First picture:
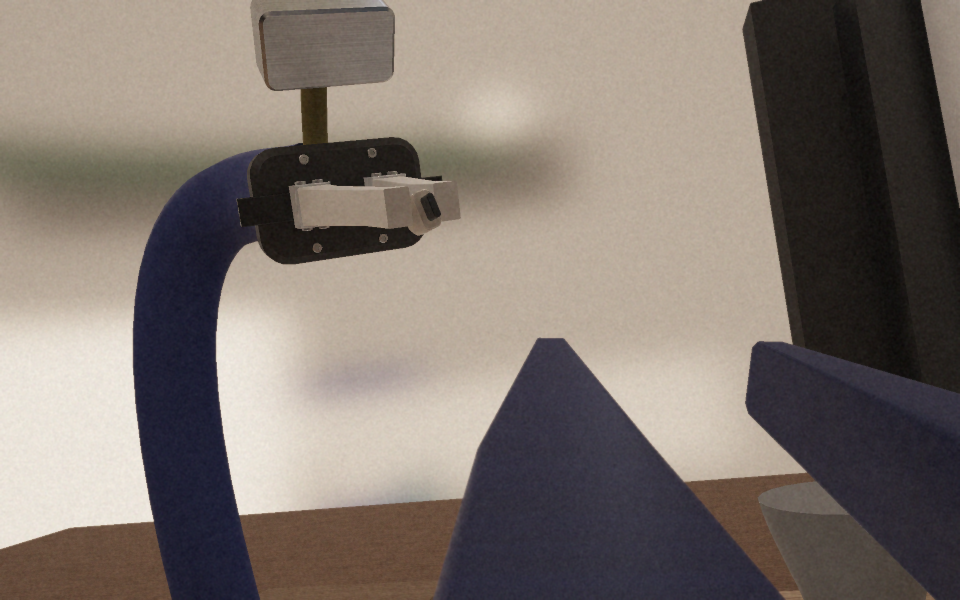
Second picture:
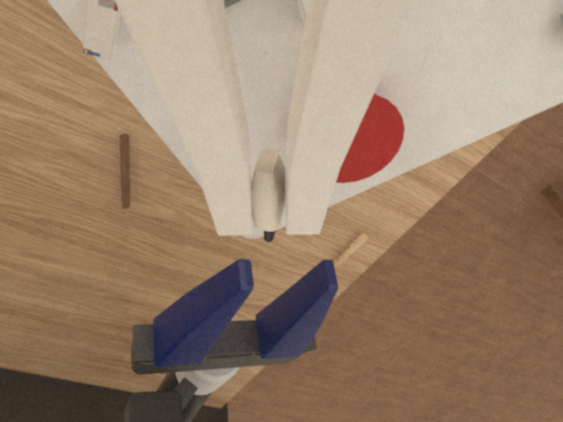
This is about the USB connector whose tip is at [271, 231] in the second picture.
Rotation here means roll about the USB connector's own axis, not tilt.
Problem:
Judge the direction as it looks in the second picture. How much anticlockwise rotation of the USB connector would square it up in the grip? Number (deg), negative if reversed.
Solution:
13
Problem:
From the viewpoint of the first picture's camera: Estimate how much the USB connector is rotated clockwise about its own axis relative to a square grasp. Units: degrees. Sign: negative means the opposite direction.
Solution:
-13
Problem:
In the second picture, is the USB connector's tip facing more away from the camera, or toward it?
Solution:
Away
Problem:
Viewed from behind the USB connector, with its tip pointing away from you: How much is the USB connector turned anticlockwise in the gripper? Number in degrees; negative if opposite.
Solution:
-13
